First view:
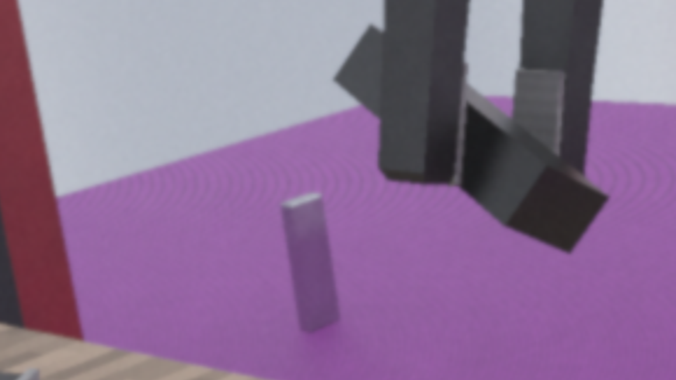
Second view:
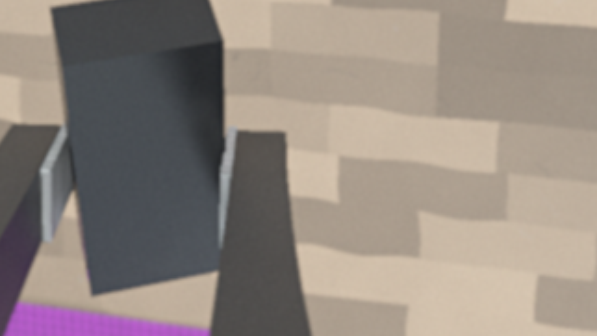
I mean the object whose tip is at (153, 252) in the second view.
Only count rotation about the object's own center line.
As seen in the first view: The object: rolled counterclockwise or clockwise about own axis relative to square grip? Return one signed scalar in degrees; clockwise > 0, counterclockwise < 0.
16

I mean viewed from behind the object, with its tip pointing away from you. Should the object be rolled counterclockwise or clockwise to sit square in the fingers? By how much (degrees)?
16 degrees clockwise

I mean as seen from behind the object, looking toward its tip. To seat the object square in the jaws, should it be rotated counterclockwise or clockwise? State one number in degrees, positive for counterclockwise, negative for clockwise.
-16

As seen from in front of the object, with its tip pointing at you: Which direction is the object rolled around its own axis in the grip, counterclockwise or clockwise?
clockwise
